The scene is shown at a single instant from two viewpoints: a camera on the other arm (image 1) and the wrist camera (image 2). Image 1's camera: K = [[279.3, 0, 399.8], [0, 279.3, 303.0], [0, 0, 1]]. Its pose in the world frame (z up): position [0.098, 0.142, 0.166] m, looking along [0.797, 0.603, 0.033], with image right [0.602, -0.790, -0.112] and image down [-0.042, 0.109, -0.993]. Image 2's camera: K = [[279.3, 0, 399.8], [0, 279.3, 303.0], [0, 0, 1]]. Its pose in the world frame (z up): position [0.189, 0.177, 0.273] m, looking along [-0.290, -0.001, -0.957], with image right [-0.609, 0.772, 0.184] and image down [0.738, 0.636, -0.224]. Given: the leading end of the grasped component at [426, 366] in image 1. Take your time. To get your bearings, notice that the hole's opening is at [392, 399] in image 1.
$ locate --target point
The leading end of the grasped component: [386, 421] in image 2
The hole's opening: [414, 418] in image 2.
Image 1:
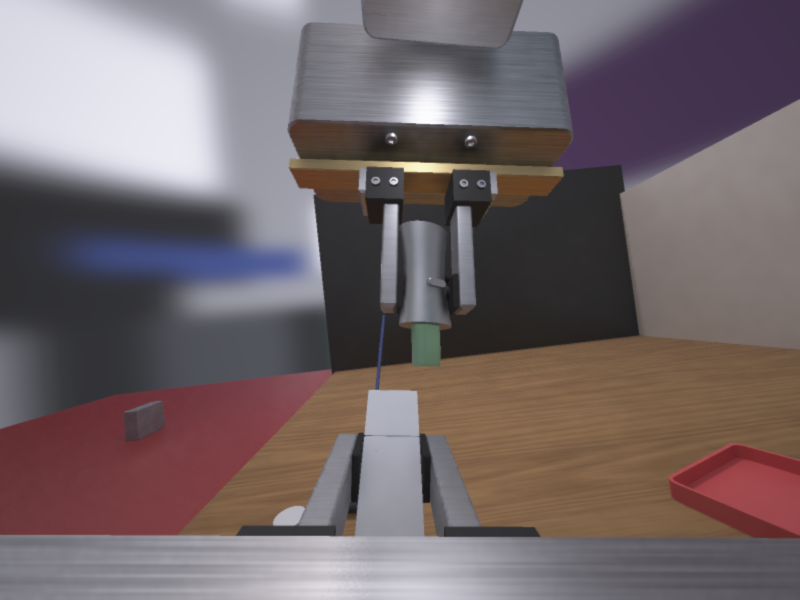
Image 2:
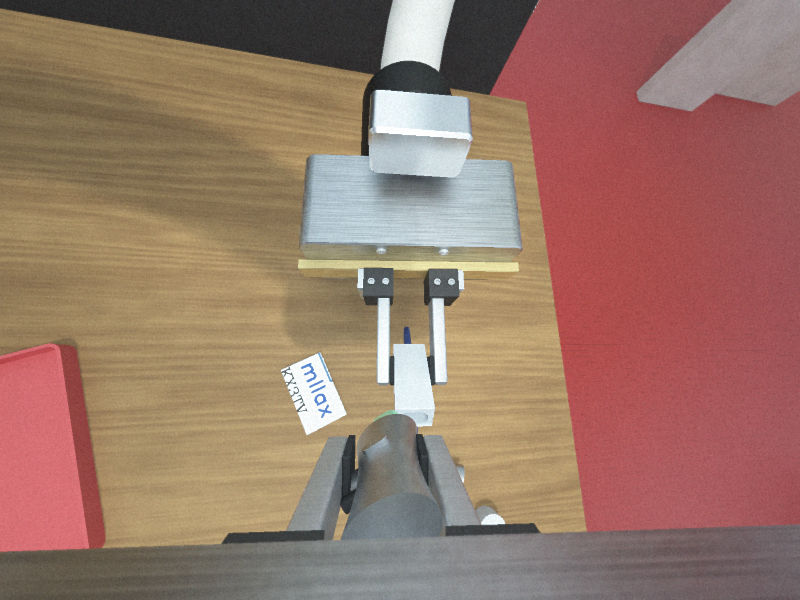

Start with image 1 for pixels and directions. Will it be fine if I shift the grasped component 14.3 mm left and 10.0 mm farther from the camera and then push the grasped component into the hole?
Not yet. Tilt the grasped component's rear end 34° farther from the camera, pivoting on its tip. Twist it 31° clockwise, as seen from its rear end. Then make that move, and slide it straight in.
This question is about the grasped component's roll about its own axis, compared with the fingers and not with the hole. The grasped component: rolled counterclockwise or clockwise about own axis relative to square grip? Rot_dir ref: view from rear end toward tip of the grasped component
counterclockwise
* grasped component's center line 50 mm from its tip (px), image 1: [424, 254]
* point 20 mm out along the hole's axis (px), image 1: [393, 360]
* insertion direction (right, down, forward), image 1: [0.00, 0.66, -0.75]
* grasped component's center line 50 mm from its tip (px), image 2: [389, 501]
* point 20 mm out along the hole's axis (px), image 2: [417, 459]
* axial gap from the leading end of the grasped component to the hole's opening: 8.9 mm
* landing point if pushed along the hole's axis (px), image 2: [386, 404]
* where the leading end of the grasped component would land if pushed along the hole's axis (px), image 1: [428, 385]
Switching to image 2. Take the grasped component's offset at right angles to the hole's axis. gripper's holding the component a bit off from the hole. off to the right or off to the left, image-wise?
to the left
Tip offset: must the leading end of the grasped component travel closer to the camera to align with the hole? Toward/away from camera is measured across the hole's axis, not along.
no
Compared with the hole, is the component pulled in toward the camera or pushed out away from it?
Pulled in
